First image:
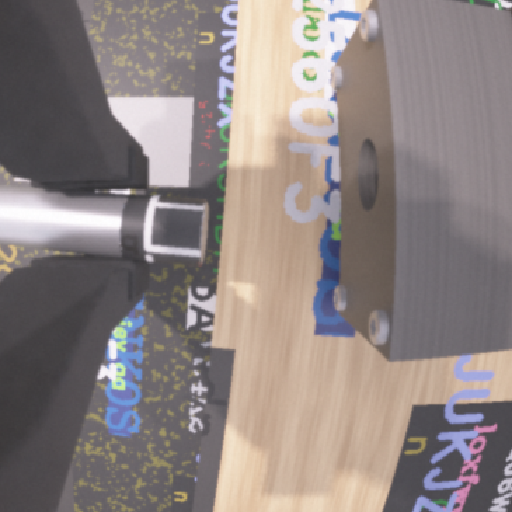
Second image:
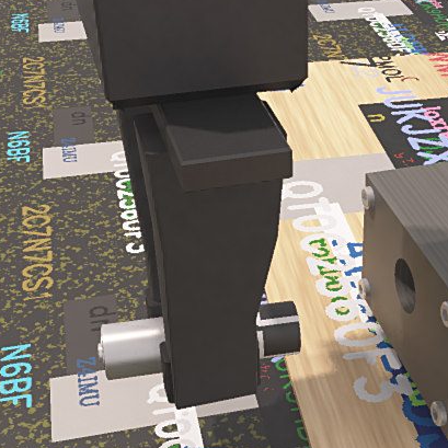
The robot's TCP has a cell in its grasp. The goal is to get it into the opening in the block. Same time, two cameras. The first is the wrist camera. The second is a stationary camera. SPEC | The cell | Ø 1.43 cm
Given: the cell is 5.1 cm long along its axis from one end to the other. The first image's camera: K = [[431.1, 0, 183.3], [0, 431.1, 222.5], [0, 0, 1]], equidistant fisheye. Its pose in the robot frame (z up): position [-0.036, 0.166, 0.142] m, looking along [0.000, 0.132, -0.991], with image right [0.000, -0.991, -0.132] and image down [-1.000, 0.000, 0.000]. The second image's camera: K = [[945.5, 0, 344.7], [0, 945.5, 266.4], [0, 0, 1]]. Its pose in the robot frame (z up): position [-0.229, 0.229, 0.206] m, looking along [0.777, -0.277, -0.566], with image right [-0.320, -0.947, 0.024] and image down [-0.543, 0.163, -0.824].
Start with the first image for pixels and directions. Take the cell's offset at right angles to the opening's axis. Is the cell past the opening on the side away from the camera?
No
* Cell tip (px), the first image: [204, 233]
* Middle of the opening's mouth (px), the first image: [367, 174]
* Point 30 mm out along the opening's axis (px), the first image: [234, 174]
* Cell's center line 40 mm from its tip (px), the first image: [33, 217]
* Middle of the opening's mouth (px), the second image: [404, 286]
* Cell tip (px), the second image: [296, 326]
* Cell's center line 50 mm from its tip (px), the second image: [103, 352]
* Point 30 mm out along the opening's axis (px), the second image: [305, 304]
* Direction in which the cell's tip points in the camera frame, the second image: [0.97, -0.12, 0.21]
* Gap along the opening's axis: 36 mm
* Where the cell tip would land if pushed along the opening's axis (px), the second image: [422, 303]
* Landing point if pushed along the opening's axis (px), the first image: [371, 233]
